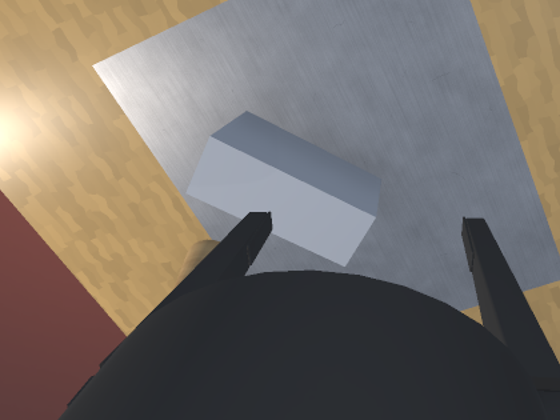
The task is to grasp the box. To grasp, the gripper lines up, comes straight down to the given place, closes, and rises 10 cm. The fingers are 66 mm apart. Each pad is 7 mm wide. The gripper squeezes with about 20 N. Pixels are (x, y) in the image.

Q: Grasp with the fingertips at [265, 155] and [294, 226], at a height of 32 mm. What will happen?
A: A finger hits the box on the way in.
